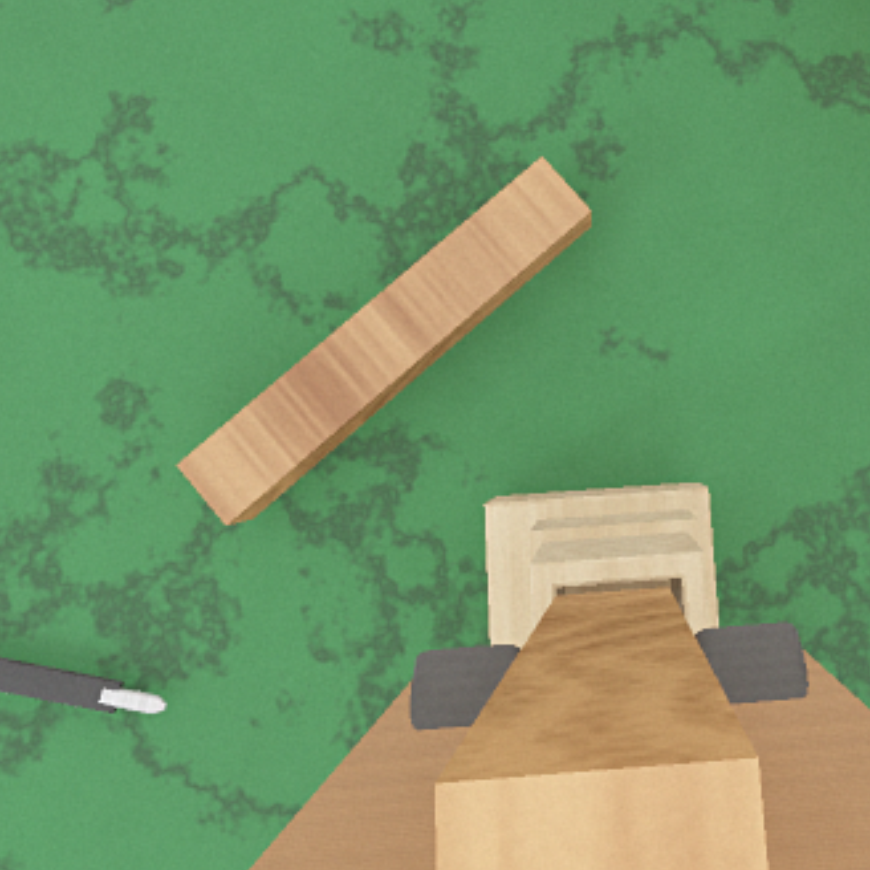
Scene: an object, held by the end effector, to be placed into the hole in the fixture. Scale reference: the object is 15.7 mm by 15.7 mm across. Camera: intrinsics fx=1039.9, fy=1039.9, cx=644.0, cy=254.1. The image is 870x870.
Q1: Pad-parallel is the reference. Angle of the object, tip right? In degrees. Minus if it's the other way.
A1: +1

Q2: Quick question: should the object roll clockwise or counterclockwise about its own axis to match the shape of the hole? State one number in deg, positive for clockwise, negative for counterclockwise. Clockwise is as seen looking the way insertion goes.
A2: 0

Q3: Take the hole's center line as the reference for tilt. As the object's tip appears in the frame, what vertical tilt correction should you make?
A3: Tip tilted up

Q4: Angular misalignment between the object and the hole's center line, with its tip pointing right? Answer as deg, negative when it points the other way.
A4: +1

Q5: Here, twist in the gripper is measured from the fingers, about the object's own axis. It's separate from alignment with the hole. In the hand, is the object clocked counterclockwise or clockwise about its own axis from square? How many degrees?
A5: 0°

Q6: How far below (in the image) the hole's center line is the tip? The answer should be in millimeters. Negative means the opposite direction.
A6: 0
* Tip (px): (616, 651)
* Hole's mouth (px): (622, 649)
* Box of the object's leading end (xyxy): [555, 587, 677, 717]
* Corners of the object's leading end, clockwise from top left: (555, 595), (669, 587), (677, 708), (561, 717)
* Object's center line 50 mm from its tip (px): (613, 733)
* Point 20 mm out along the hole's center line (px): (625, 684)
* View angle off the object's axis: 8°
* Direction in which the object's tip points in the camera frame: [-0.02, 0.22, 0.97]
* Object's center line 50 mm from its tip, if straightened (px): (623, 768)
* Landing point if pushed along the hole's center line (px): (615, 646)
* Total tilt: 3°
